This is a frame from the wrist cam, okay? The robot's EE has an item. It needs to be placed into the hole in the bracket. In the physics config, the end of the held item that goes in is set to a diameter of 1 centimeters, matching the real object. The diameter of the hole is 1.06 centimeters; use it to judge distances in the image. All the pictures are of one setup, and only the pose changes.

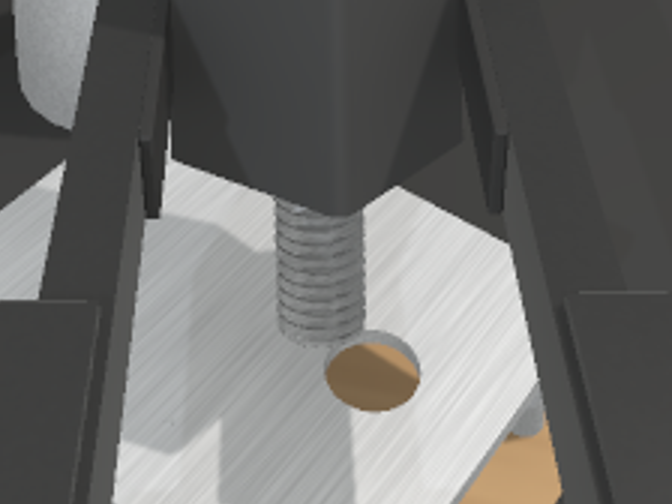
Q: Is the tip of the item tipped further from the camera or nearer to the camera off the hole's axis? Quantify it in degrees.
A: 18° nearer
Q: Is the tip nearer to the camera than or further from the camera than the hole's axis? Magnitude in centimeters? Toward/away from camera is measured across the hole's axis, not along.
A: 0.23 cm further

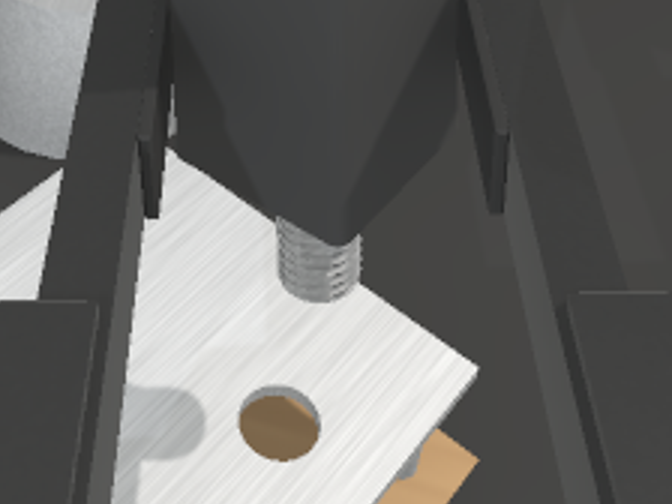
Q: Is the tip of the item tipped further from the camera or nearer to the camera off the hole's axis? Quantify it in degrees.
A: 2° nearer
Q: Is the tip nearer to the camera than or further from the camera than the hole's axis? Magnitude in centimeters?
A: 0.26 cm further

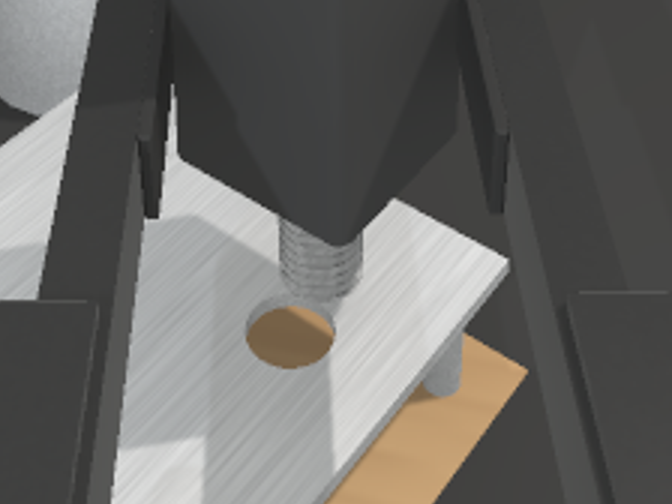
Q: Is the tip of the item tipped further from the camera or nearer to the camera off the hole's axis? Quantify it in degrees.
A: 0°
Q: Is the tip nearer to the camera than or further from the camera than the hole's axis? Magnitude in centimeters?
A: 0.54 cm further

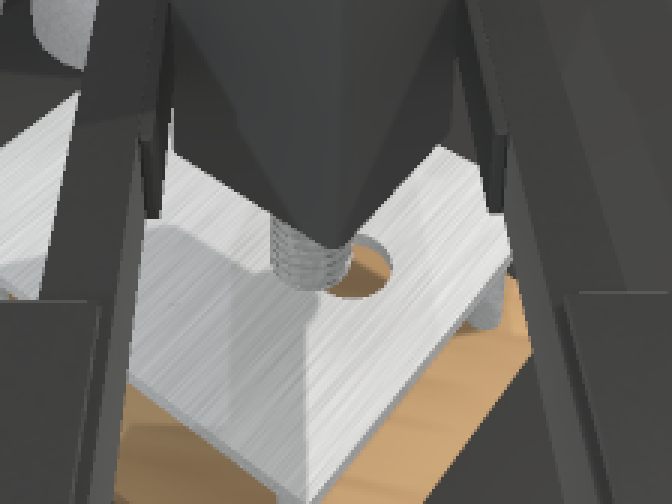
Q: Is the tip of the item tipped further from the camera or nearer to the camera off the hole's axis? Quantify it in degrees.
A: 2° further
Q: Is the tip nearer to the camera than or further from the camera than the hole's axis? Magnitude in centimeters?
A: 0.48 cm nearer

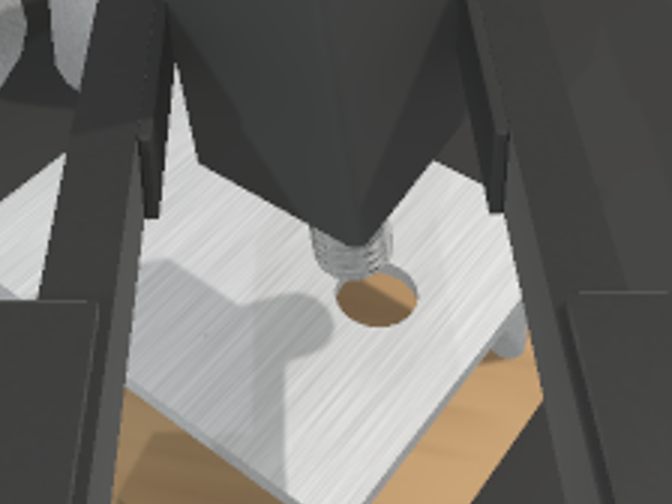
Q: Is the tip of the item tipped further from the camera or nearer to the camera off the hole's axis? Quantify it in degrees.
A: 7° further
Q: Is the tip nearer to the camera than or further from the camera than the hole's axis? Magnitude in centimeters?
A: 0.31 cm nearer

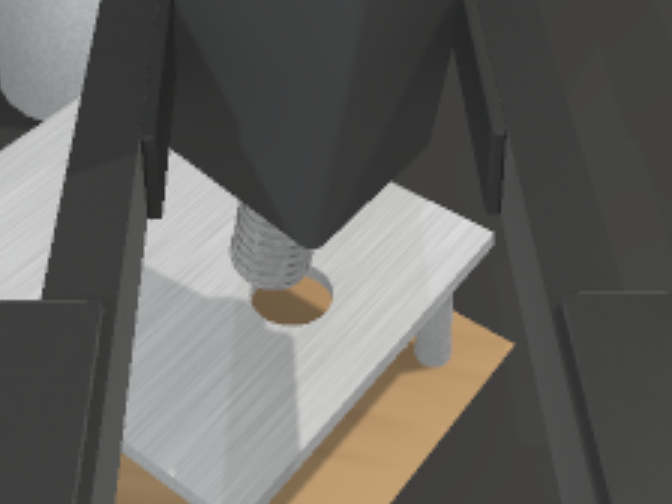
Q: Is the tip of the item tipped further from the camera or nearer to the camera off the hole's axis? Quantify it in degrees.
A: 6° further
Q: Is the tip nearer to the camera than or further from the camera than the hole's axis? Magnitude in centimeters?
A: 0.38 cm nearer

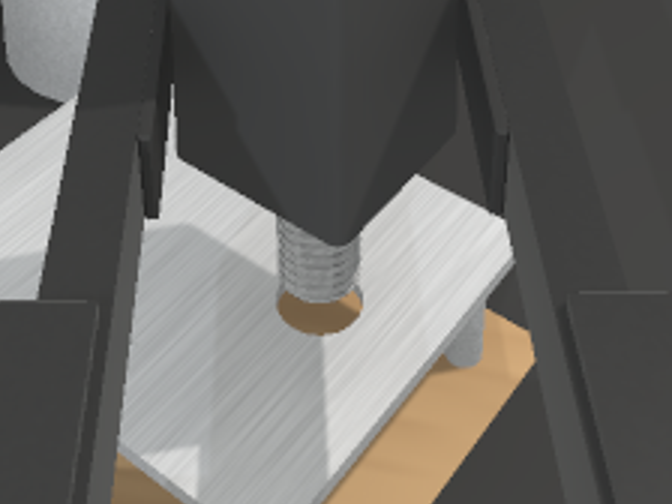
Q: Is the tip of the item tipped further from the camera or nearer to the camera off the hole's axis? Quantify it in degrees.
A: 0°
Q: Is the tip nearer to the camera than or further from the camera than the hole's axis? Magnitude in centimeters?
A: 0.00 cm
